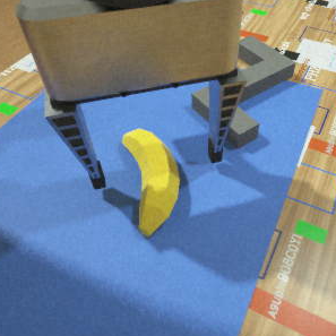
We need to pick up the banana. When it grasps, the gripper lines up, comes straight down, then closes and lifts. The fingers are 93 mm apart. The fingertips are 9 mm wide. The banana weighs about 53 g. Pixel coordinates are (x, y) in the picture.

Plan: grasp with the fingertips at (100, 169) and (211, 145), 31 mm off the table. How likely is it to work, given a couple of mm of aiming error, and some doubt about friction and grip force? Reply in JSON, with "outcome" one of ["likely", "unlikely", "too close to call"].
{"outcome": "unlikely"}
